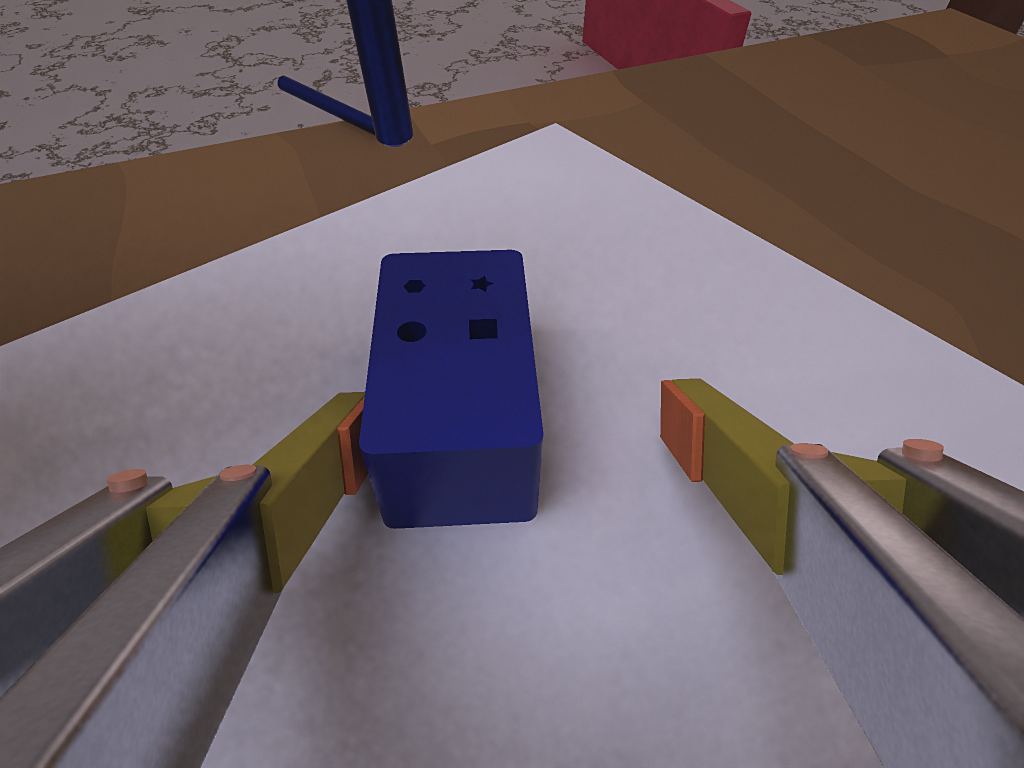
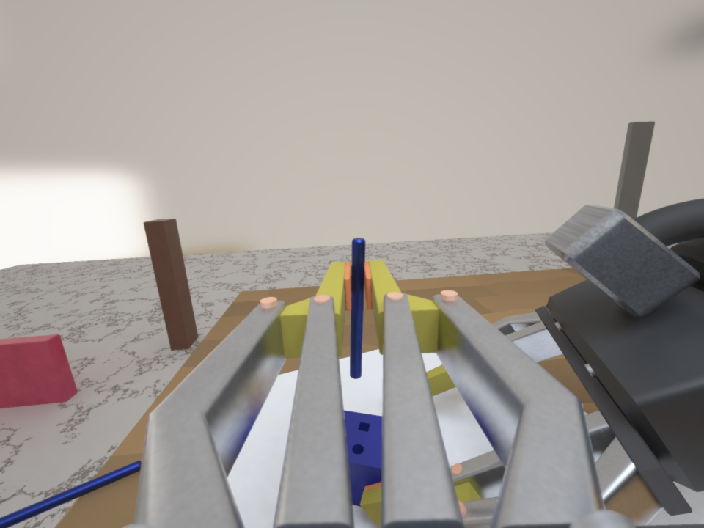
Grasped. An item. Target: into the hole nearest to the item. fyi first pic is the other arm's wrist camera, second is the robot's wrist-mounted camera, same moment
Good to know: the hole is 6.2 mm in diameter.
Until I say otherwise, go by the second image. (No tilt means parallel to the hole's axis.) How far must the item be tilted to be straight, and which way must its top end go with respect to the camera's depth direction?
3 degrees, top end away from the camera
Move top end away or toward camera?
away
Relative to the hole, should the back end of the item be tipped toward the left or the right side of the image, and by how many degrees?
Toward the left side, 3 degrees
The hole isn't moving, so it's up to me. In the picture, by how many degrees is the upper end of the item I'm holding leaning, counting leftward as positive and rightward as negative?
-3°
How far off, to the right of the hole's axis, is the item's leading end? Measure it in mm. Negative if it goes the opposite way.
1
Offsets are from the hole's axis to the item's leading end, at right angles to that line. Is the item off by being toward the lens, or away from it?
Away from the lens, 2 mm.
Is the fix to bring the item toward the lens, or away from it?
Toward the lens, 2 mm.
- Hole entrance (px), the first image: (411, 331)
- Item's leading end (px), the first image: (395, 139)
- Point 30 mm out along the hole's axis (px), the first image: (391, 206)
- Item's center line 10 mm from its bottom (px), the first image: (383, 75)
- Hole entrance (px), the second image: (357, 449)
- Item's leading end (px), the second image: (355, 376)
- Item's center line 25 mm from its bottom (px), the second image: (356, 331)
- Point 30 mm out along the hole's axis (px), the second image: (355, 400)
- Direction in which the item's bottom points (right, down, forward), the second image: [-0.02, 0.96, 0.29]
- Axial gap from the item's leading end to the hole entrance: 42 mm
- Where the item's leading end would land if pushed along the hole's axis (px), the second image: (358, 445)
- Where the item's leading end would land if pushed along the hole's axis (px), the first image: (422, 330)
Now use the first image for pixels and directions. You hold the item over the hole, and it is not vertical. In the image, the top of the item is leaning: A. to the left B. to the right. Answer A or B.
A
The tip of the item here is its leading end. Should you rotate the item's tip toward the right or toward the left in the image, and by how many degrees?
Toward the left, 2°
